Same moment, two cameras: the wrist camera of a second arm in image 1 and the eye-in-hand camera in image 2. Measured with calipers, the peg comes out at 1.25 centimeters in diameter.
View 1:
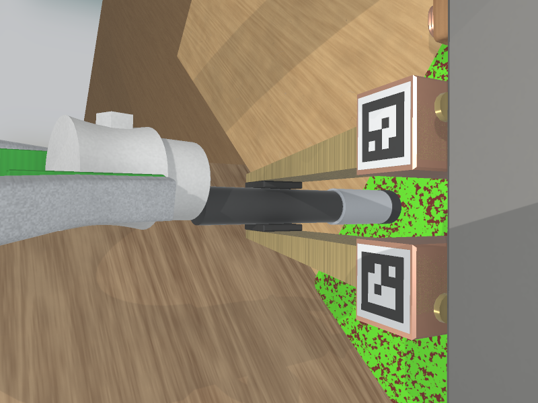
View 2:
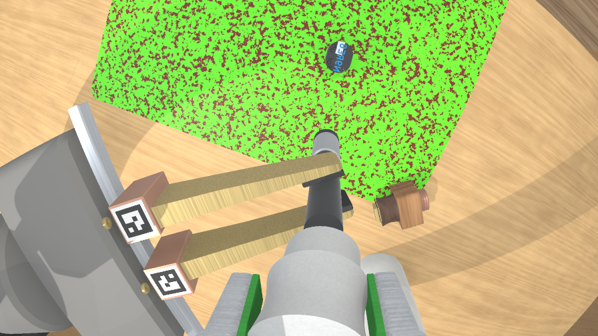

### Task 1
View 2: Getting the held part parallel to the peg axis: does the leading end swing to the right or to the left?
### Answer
Left
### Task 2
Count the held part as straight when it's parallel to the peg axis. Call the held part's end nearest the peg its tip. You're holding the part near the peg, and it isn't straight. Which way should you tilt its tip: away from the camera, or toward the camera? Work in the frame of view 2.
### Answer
away
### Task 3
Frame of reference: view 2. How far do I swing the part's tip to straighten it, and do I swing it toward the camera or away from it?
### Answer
2°, away from the camera
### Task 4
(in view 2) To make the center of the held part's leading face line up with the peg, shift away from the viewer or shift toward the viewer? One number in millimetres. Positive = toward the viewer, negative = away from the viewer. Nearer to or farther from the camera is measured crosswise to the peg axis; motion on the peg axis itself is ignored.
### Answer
7.7
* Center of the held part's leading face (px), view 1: (189, 181)
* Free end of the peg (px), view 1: (196, 205)
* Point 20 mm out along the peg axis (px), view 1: (134, 205)
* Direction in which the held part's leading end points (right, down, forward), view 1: [0.76, 0.03, 0.65]
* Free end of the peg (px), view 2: (323, 230)
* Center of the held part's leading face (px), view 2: (322, 256)
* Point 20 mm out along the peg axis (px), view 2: (321, 271)
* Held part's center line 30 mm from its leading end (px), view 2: (310, 330)
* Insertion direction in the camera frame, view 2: [0.08, -0.38, 0.92]
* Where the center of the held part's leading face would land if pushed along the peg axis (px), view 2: (323, 249)
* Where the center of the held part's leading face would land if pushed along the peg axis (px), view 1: (200, 181)
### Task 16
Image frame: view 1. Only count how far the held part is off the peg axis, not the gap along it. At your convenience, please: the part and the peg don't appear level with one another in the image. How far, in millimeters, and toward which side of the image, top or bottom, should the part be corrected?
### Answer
Toward the bottom, 7.5 mm
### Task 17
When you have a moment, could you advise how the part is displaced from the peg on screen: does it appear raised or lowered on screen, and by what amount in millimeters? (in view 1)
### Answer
Raised, 7.5 mm
